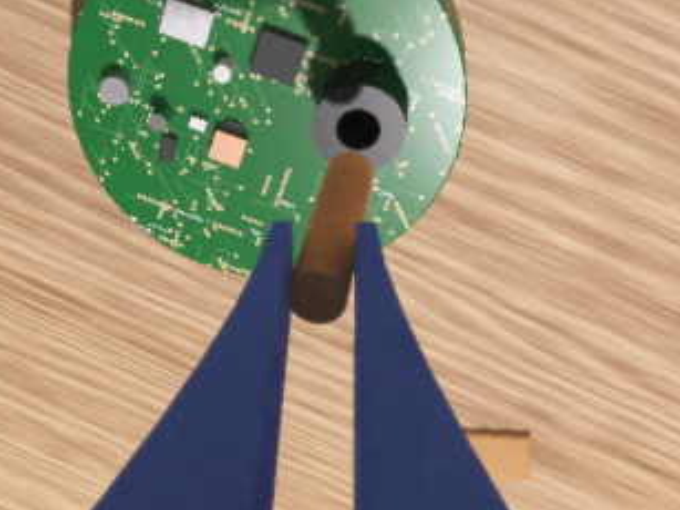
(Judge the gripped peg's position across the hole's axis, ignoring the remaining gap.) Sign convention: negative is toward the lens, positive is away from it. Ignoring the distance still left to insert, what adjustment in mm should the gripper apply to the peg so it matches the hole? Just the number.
1

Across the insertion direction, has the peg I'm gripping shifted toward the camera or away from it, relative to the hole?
It has shifted toward the camera.

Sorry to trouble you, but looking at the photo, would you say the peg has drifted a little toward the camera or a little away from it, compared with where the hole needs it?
toward
